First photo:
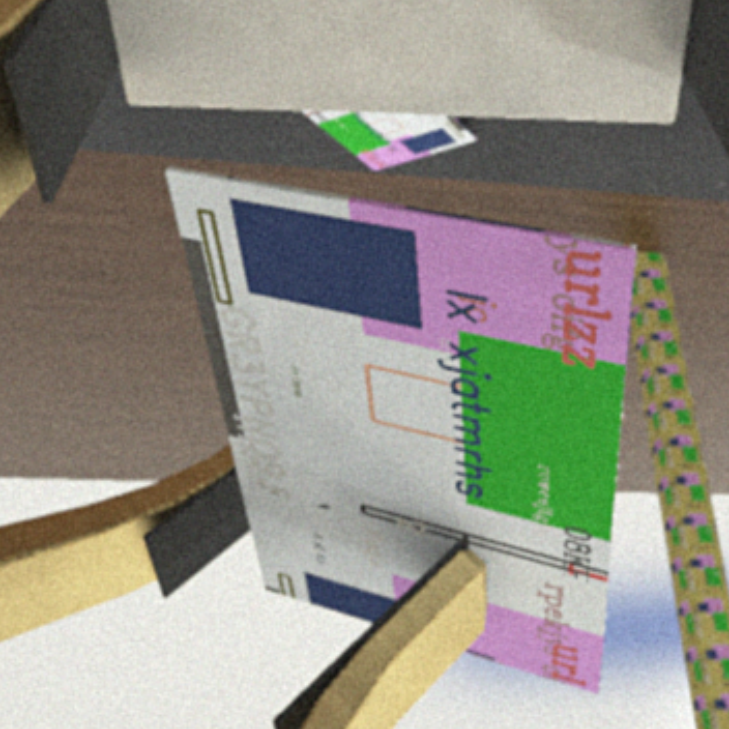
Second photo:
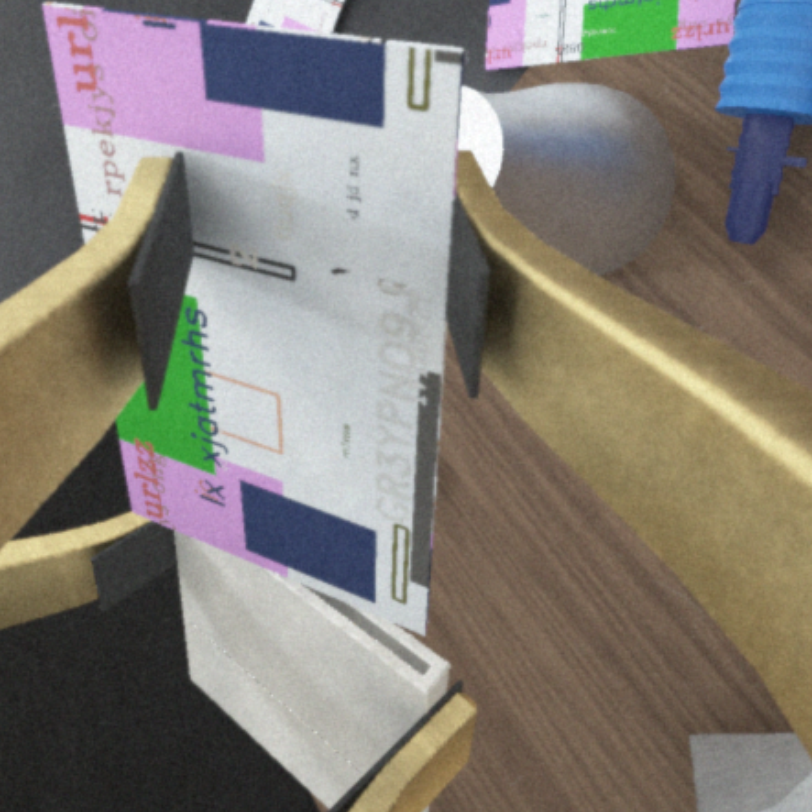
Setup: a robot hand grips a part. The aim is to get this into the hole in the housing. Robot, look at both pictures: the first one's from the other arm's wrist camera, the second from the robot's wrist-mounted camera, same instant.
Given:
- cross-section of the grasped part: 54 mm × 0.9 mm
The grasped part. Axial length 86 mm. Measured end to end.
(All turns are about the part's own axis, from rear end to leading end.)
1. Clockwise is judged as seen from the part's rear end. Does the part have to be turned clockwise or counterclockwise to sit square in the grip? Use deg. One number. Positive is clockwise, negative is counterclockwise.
-29

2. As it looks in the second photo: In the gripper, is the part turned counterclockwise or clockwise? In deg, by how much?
Clockwise, 29 deg

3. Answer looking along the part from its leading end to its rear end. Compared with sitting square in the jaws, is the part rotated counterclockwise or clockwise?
Counterclockwise

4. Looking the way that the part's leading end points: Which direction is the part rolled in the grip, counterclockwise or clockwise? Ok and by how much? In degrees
Clockwise, 29 deg
